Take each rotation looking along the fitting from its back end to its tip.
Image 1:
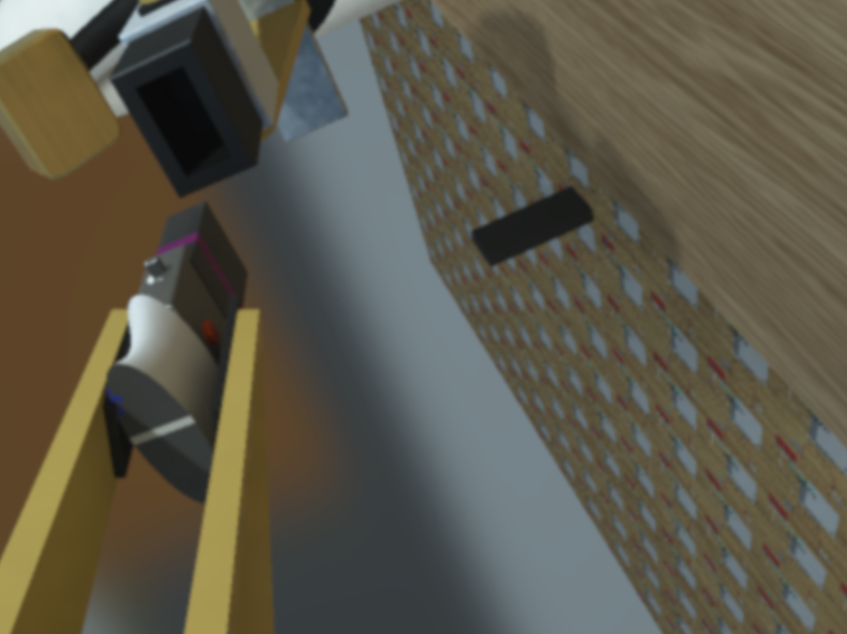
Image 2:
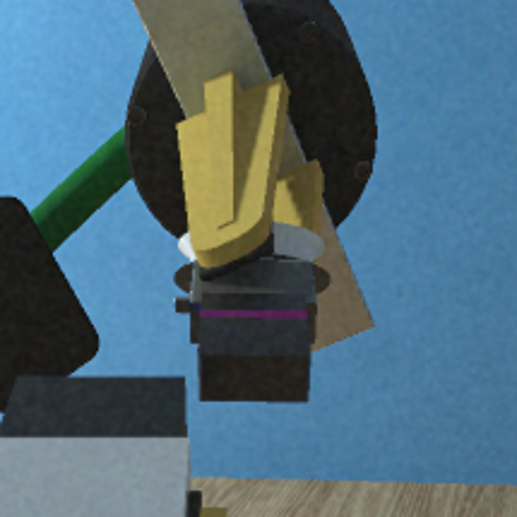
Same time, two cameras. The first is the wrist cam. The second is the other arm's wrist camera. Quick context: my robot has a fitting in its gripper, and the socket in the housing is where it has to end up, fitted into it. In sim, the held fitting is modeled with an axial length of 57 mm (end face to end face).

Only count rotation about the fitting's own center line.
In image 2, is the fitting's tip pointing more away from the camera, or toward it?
toward

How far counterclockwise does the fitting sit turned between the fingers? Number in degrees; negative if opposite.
25
